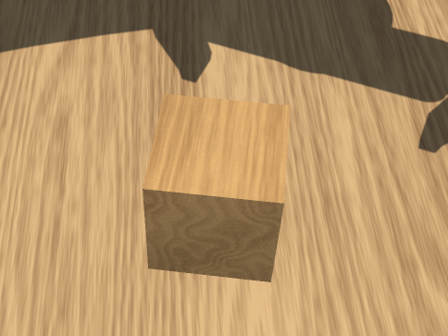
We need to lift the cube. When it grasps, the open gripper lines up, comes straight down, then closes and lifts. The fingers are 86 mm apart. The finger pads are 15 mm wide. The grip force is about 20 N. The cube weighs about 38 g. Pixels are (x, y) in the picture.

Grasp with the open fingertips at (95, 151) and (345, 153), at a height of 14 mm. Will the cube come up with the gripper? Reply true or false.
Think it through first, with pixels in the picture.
Way in: clear.
The fingers overlap it by 26 mm from their tips.
Width at the pads: 40 mm
Once gripped, the pads press on it head-on.
Weight: about 38 g
Center of mass: (217, 188), 19 mm horizontally from the middle of where it's gripped
The pads can hold that.
Answer: true
